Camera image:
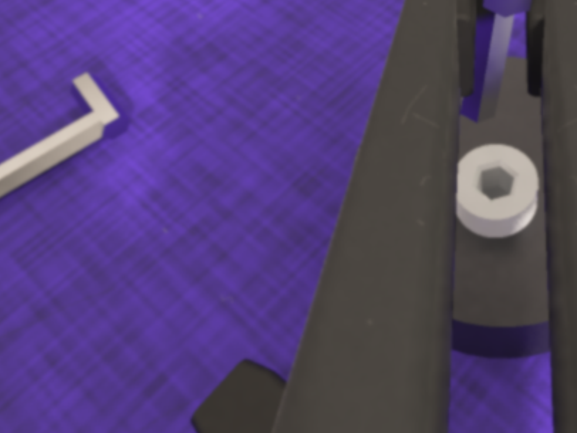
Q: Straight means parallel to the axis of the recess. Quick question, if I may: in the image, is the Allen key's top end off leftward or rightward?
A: It is off 7° rightward.

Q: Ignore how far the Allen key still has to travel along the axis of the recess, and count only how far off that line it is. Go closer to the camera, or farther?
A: Closer.

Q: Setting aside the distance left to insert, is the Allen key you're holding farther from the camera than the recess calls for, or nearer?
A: Farther

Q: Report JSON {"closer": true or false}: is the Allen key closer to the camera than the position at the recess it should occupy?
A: {"closer": false}

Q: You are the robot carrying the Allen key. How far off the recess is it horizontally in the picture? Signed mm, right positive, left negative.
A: -3 mm

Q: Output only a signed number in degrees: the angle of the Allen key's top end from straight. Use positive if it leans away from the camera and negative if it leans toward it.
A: 2

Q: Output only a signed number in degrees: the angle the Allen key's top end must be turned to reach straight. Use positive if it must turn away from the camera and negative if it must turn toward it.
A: -2

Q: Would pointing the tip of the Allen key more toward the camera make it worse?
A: Yes

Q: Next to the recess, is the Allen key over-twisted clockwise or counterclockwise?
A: counterclockwise

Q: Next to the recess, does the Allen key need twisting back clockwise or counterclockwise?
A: clockwise

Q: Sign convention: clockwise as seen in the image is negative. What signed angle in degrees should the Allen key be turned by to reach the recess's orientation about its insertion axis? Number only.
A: -13
